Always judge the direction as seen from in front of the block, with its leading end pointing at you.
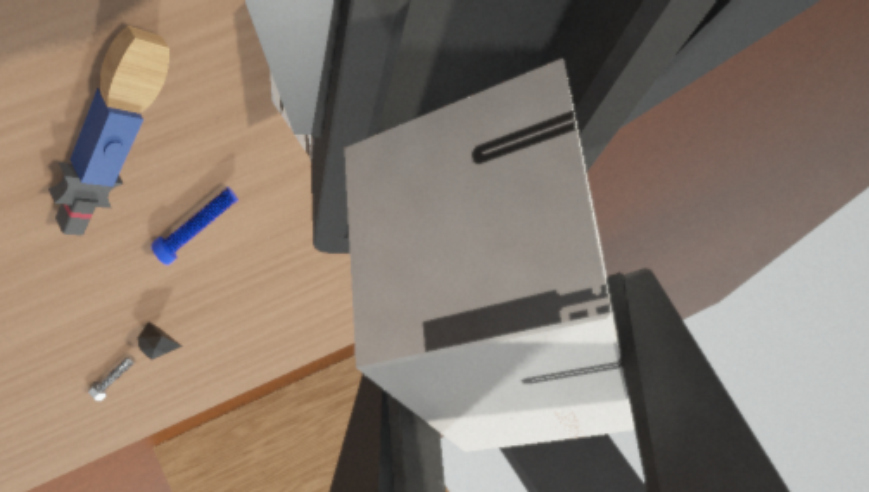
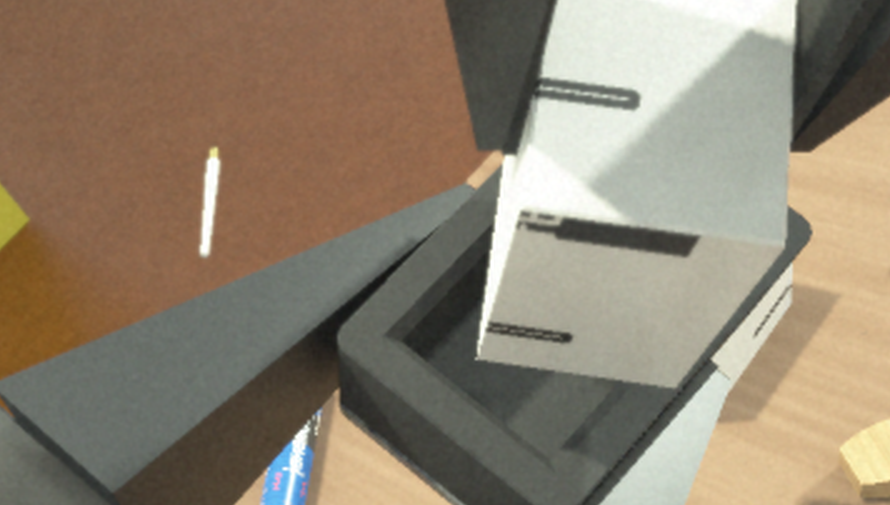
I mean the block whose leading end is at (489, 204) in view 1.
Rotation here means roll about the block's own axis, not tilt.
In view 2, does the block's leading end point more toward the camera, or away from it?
Away
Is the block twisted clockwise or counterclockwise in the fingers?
Counterclockwise
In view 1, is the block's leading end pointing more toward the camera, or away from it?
Away
